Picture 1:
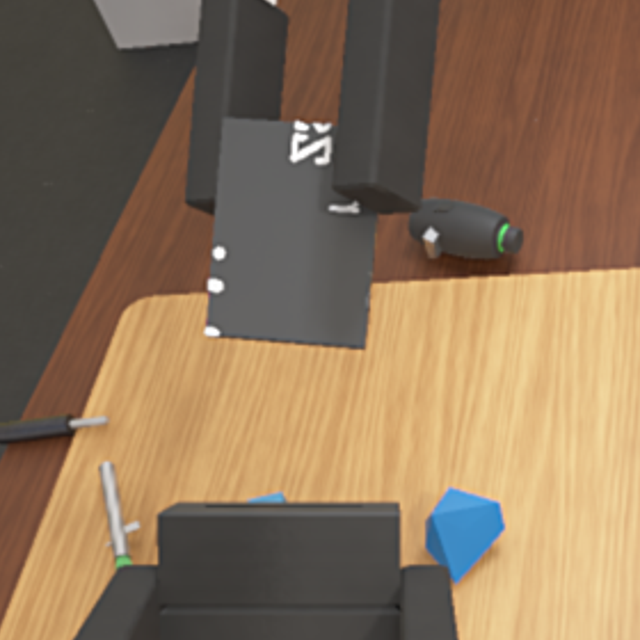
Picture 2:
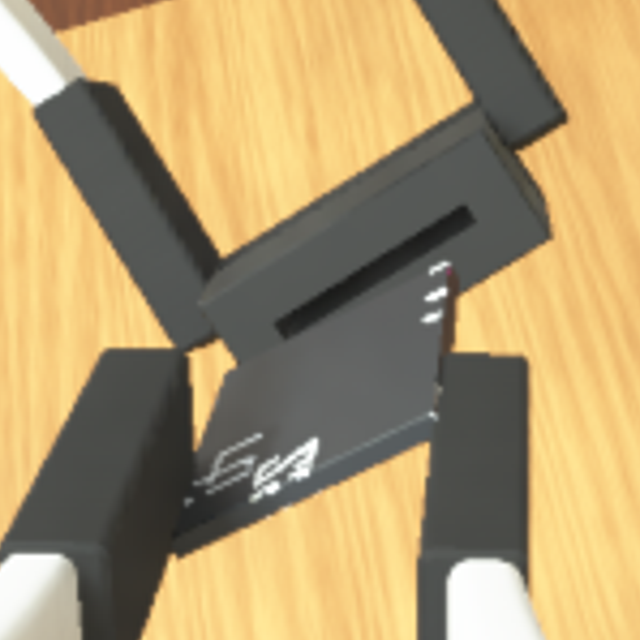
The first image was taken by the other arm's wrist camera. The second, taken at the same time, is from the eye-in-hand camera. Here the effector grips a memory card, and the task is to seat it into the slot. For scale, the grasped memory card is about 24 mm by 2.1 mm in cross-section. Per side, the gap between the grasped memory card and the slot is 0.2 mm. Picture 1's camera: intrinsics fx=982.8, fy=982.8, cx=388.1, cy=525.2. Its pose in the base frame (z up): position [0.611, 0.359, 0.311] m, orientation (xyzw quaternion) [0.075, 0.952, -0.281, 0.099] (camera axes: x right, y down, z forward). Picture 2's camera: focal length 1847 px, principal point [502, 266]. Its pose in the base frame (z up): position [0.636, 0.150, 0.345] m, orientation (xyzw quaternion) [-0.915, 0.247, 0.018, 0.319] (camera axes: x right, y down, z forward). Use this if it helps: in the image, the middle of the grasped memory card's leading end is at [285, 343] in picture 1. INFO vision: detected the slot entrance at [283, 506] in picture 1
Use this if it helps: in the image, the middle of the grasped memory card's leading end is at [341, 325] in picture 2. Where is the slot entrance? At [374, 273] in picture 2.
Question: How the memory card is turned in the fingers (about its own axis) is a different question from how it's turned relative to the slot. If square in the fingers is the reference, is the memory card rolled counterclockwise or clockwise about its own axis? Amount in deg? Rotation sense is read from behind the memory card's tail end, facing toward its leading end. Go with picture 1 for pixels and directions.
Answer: 29 degrees counterclockwise
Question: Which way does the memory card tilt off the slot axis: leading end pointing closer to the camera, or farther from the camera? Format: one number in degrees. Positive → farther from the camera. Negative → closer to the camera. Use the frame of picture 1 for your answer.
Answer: -5
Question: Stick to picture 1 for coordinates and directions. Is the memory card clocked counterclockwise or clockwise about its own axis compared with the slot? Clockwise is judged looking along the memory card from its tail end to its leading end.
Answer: clockwise
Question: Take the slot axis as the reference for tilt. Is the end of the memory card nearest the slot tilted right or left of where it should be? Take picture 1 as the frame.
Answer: left
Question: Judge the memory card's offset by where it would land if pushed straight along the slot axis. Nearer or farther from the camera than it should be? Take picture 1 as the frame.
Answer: nearer
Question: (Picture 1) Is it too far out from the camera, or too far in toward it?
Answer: Too far in toward the camera, 2.0 mm.
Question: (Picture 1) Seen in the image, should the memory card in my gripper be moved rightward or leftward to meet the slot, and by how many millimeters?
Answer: Leftward, 0.7 mm
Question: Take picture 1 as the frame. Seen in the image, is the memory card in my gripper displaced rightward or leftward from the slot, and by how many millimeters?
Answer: Rightward, 0.7 mm
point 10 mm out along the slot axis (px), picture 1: [282, 441]
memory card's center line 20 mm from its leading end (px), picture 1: [297, 207]
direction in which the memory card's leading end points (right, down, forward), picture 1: [-0.09, 0.99, 0.05]
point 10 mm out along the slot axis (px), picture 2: [369, 296]
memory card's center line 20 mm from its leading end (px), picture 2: [319, 419]
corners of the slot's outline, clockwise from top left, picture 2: [272, 322], [464, 203], [477, 222], [285, 341]
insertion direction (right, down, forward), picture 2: [-0.02, -0.24, 0.97]
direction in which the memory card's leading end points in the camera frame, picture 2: [0.01, -0.36, 0.93]
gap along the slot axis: 2.48 cm
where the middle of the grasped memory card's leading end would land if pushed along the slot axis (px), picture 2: [357, 262]
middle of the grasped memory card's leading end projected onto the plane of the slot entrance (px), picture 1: [288, 508]
